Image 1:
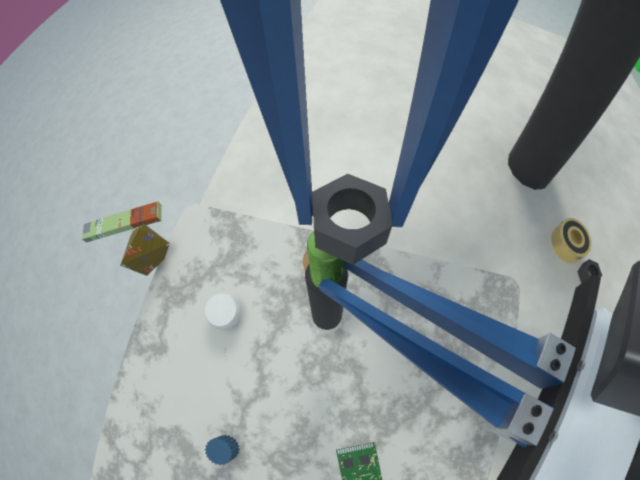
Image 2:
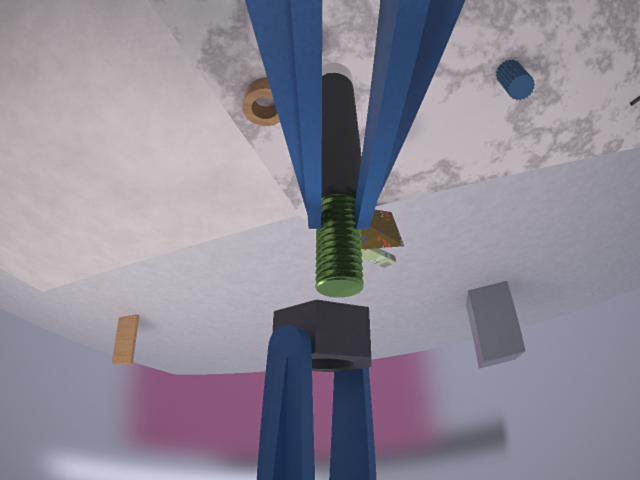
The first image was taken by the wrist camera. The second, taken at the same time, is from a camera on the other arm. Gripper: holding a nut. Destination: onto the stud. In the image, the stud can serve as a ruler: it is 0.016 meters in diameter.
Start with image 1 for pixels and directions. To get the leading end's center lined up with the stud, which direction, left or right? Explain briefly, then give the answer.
Leading end at (349,228), stud at (326,243)
Gap along the axis ≈ 11.8 mm
Pushed straight on, it lands at (347,243)
Its miss has a component of 21.4 px right
Scale that way ≈ 2.51 px/mm
Offset = 21.4 / 2.51 = 8.5 mm
Answer: left

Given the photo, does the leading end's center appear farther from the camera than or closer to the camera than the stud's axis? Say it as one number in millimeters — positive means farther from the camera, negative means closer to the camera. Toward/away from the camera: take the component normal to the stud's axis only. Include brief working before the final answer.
Image 1: leading end at (349,228), stud at (326,243)
Image 2: leading end at (324,317), stud at (339,289)
Let g be the gap along the axis, d the offset away from image 1's camera, and s the offset to the right in image 1
s ≈ 8.5 mm
In image 1 it looks 5.4 mm out along the axis: 0.46 g + 0.89 d - 0.06 s = 5.4
In image 2 it looks 8.0 mm out along the axis: 0.92 g + 0.19 d - 0.35 s = 8.0
Solving: g = 11.8 mm, d = 0.5 mm
Answer: 0.5
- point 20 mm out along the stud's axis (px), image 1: (325,216)
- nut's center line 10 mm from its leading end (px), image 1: (351,213)
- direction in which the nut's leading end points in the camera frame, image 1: [0.02, 0.47, 0.88]
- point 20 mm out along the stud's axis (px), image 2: (340,350)
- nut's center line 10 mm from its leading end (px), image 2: (324,351)
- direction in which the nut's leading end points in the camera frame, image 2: [0.01, -0.85, 0.53]
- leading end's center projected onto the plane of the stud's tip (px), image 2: (324,280)
